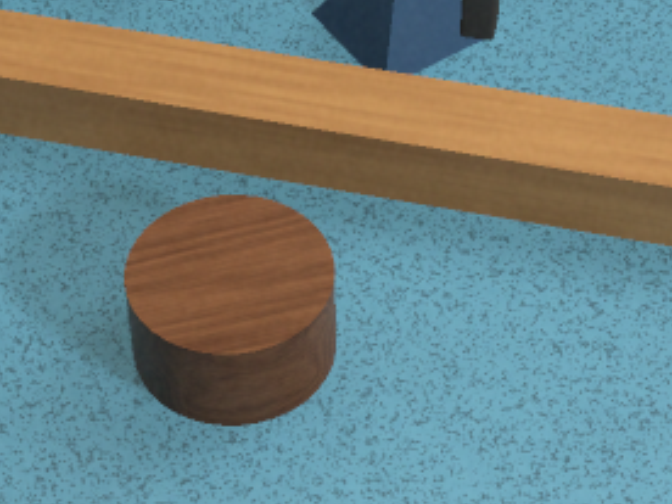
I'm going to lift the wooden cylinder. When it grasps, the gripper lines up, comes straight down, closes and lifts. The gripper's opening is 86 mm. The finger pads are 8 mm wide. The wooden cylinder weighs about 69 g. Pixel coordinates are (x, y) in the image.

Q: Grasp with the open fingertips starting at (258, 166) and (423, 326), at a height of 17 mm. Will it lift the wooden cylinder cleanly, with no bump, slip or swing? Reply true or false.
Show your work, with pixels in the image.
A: Way in: clear.
Between the pads: nothing. They close 7 mm to the side of it.
Answer: false
